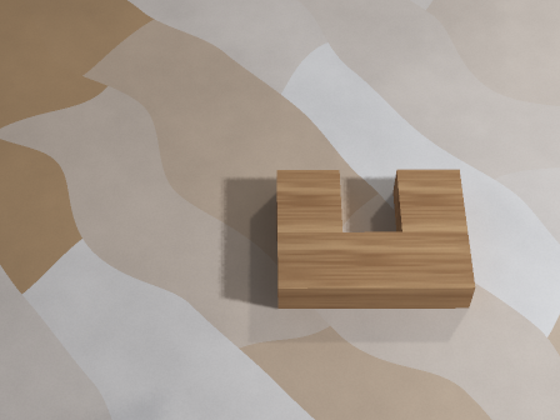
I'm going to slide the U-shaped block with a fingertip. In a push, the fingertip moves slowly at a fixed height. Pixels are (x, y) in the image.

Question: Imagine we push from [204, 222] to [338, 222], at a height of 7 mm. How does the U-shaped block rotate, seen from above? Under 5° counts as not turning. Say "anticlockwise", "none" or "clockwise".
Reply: clockwise
